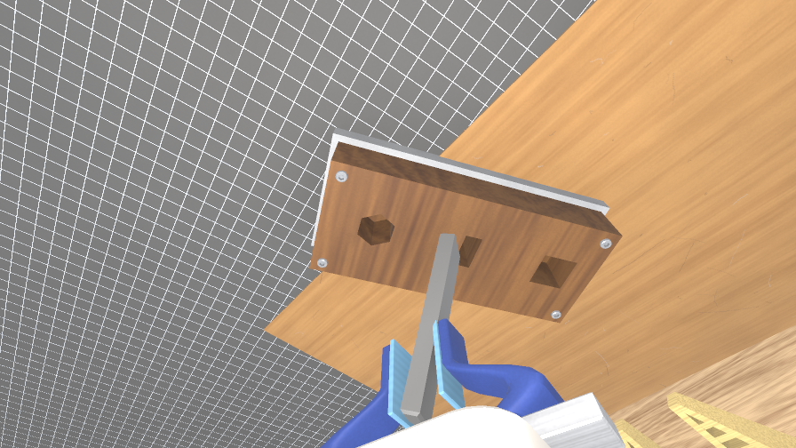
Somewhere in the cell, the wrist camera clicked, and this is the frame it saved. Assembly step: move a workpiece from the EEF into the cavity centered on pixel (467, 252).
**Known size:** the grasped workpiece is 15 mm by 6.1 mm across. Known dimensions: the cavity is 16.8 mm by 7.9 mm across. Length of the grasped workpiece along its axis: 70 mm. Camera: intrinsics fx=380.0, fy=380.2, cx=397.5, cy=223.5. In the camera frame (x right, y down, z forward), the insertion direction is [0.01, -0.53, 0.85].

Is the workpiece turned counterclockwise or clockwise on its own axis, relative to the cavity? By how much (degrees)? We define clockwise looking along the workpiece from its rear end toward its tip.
counterclockwise, 29 deg

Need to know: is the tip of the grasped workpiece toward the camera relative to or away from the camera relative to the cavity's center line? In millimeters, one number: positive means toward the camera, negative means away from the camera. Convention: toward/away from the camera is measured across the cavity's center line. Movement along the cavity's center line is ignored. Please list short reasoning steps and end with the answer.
Tip at (450, 243), cavity at (467, 252)
Gap along the axis ≈ 11.2 mm
Pushed straight in, it lands at (447, 229)
Its miss has a component of 26.2 px toward the camera
Scale that way ≈ 1.8 px/mm
Offset = 26.2 / 1.8 = 14.6 mm
Answer: 14.6

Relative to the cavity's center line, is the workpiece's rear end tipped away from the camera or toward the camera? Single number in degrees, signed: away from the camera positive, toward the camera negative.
13

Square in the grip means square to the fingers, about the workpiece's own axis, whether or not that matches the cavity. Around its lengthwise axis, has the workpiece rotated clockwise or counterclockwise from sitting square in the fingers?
clockwise

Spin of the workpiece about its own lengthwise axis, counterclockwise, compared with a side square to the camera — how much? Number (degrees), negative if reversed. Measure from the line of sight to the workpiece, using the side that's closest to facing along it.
16

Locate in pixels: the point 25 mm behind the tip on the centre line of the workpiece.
(440, 294)

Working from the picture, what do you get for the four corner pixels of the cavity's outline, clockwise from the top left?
(466, 235), (482, 239), (468, 267), (453, 264)

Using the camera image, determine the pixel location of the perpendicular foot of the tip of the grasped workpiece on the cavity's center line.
(471, 267)
